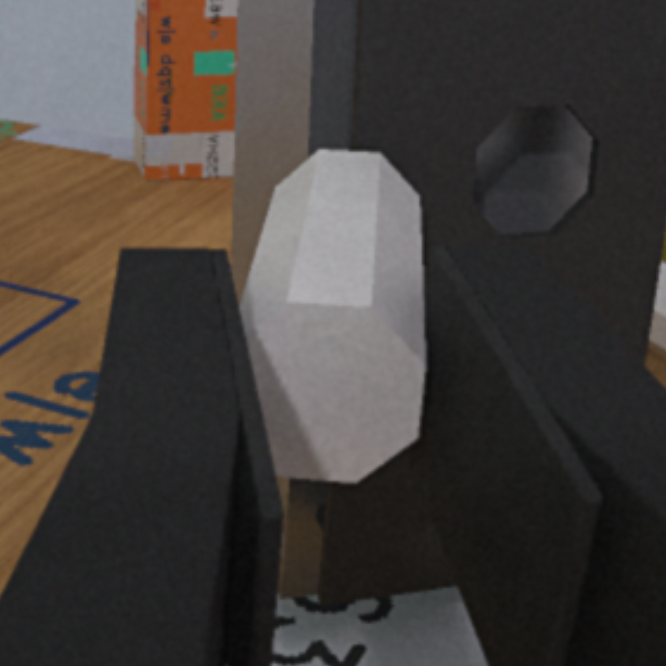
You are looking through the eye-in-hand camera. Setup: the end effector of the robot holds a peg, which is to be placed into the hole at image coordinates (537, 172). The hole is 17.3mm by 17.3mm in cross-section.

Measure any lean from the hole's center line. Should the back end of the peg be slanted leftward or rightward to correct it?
It should be slanted rightward.

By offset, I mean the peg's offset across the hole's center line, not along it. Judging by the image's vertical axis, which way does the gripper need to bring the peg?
Up

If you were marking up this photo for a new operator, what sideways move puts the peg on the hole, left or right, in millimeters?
Right, 26.2 mm

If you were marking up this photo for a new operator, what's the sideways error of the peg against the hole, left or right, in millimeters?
Left, 26.2 mm
